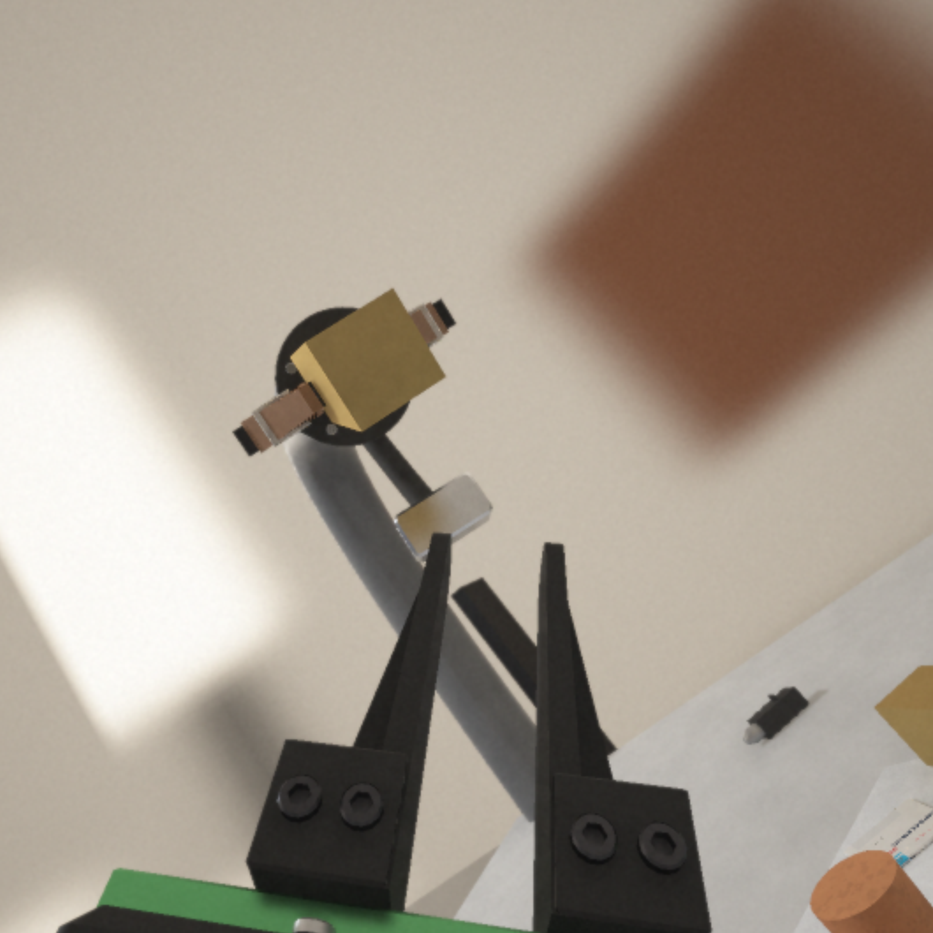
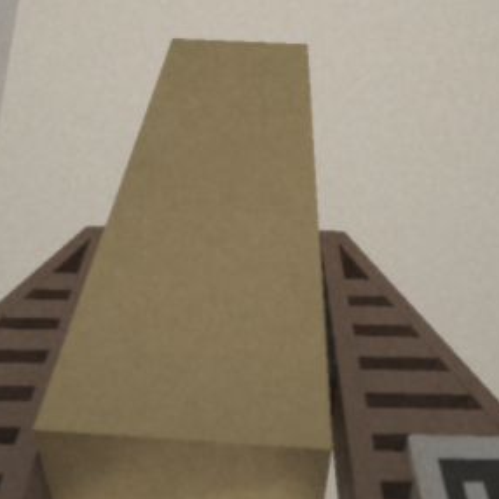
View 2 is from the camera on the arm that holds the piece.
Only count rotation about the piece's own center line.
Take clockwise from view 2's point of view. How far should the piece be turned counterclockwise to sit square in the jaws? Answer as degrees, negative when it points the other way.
0
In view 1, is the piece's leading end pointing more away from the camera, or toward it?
Toward
